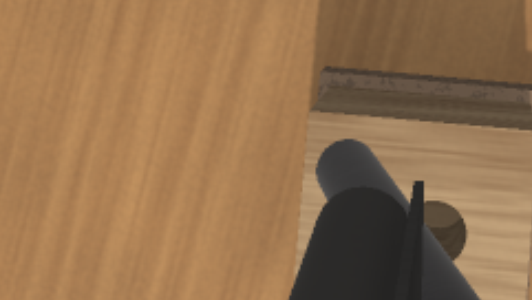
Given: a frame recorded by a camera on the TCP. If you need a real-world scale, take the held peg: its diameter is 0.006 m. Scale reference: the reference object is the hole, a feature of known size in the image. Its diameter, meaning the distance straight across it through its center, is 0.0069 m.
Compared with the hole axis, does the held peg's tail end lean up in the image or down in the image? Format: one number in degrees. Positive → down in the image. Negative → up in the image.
5
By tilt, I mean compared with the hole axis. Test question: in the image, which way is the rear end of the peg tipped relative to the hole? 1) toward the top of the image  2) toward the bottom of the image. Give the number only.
2
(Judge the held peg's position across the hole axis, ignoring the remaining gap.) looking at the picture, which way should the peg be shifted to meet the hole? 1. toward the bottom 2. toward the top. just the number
1
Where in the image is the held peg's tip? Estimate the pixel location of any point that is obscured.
(345, 167)
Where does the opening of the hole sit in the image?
(433, 233)
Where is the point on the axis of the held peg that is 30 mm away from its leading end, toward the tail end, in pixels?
(415, 278)
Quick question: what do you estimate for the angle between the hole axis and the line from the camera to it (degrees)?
13 degrees
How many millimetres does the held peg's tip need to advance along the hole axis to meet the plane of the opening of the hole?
Unclear from nearly end-on: probably 5 to 20 mm. A side view would help.
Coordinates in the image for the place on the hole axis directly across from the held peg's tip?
(430, 257)
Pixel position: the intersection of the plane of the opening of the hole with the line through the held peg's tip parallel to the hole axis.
(354, 150)
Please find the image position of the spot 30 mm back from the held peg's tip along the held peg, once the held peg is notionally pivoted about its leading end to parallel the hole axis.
(304, 244)
